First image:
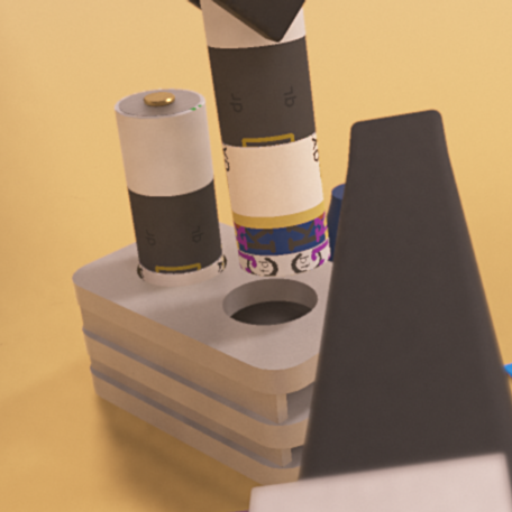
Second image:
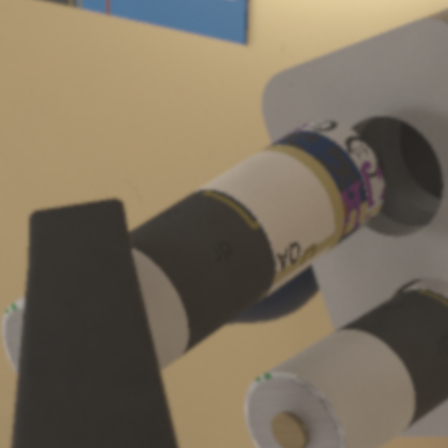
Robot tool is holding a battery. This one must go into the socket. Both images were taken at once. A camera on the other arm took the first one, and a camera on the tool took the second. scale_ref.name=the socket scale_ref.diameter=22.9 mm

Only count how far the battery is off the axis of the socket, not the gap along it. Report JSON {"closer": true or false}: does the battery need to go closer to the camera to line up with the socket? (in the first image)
{"closer": false}

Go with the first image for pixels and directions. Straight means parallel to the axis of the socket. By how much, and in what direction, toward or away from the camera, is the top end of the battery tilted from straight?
7° away from the camera

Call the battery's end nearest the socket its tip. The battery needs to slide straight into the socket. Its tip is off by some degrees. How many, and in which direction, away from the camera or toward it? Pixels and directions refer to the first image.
7 degrees, toward the camera.

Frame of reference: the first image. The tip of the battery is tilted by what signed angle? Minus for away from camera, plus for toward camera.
+7°

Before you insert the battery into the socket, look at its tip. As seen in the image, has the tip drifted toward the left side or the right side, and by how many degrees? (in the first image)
The right side, 3 degrees

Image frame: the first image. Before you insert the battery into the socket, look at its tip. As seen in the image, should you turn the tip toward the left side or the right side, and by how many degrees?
The left side, 3 degrees

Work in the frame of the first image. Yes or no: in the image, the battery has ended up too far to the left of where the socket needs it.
No
